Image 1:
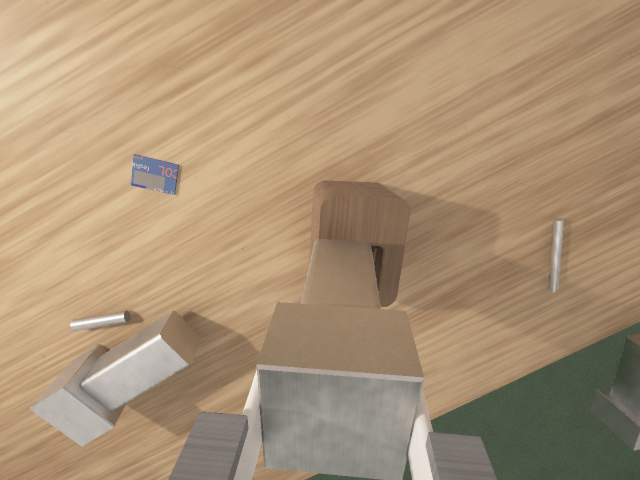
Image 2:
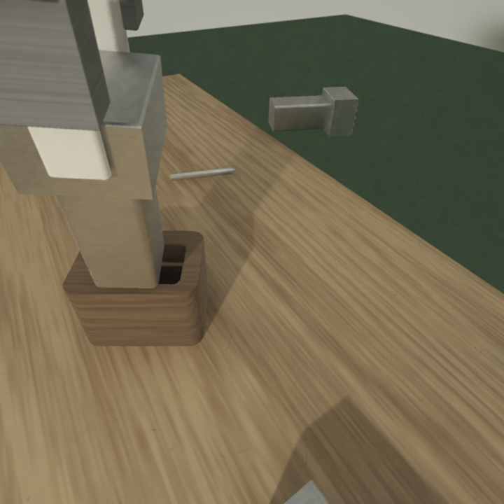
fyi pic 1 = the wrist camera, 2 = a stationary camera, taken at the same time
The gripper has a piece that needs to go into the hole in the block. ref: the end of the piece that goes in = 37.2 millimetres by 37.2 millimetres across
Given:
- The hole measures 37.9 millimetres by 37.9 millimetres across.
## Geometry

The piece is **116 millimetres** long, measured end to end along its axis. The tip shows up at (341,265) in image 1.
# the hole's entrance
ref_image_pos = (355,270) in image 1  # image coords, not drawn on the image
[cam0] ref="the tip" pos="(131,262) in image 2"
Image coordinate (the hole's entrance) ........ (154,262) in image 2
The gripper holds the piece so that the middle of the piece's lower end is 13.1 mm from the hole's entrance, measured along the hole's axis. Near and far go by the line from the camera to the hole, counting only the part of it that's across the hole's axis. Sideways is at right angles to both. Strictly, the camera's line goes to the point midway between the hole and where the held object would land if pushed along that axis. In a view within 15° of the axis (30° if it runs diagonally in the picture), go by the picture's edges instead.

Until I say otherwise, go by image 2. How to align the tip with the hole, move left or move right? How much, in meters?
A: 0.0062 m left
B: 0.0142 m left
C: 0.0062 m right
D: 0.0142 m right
D

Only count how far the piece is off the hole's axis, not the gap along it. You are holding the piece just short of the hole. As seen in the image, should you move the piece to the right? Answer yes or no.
Yes

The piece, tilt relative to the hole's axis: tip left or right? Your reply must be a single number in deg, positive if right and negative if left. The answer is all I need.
0

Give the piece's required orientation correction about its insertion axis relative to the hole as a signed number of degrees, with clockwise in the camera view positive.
2°

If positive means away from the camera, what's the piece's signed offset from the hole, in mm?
-9.0 mm

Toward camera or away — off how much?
9.0 mm toward the camera.

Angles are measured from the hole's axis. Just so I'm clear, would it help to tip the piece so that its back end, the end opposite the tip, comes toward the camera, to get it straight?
No

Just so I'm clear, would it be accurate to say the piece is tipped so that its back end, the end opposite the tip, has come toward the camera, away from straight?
Yes
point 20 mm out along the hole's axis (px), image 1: (362,283)
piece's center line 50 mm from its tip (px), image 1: (339,311)
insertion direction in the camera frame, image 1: [-0.11, -0.35, 0.93]
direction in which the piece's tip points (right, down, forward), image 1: [0.08, -0.41, 0.91]
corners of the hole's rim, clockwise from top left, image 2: (133,243), (186,244), (179,283), (119,283)
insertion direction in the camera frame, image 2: [-0.02, 0.75, 0.66]
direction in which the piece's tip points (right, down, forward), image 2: [-0.09, 0.62, 0.78]
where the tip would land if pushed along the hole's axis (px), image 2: (135,276)
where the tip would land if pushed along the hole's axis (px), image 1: (338,257)

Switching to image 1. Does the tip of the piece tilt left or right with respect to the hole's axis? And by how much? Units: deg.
right, 11°

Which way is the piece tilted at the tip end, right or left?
Right
